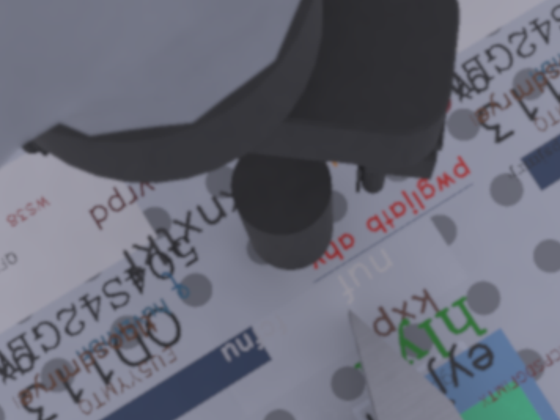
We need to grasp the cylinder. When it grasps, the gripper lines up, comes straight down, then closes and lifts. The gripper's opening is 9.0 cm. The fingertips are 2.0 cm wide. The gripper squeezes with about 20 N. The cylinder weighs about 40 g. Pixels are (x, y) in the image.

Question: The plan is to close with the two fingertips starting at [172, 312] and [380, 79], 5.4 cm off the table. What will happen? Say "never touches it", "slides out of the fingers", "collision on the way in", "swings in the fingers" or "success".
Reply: success
